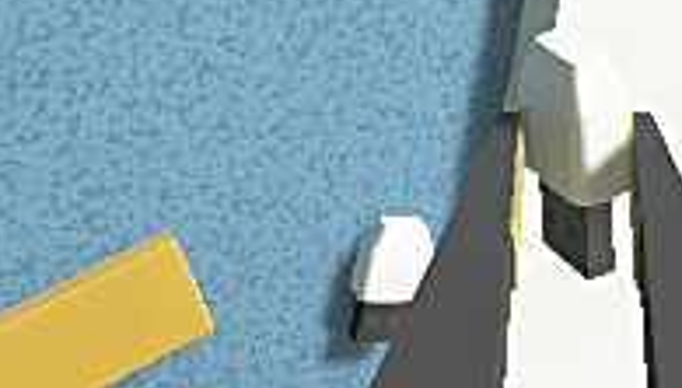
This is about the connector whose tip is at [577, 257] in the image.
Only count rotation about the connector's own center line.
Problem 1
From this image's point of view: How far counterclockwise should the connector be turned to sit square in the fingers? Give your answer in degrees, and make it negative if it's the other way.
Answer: -30
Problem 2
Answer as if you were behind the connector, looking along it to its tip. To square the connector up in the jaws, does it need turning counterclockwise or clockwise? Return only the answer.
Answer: Clockwise
